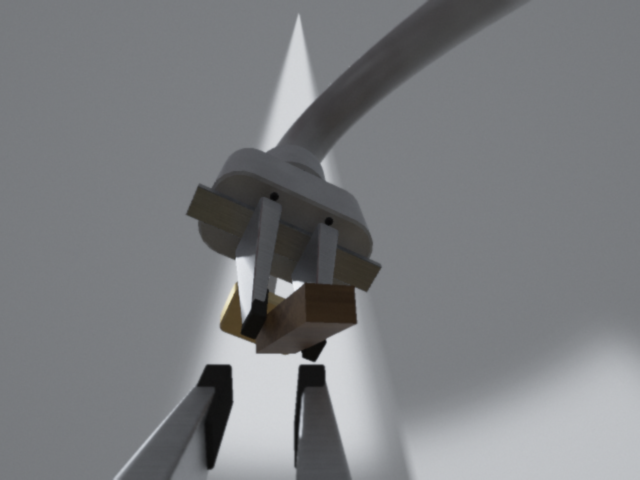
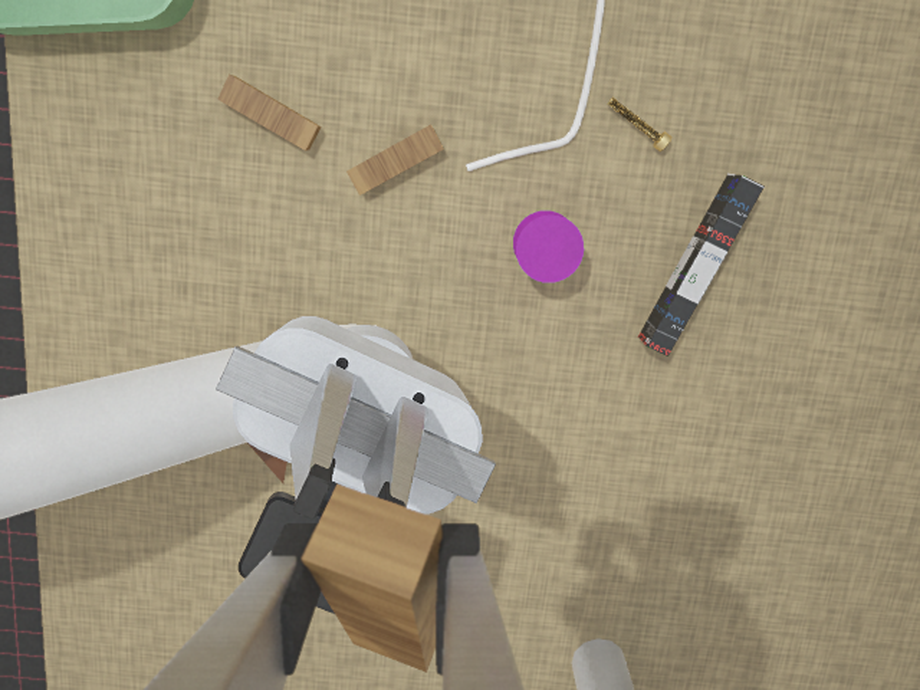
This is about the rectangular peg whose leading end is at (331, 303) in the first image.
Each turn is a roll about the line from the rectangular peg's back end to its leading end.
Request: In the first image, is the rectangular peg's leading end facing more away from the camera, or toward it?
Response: toward
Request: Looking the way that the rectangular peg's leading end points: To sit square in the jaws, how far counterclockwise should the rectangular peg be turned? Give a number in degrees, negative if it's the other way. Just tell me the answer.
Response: 20
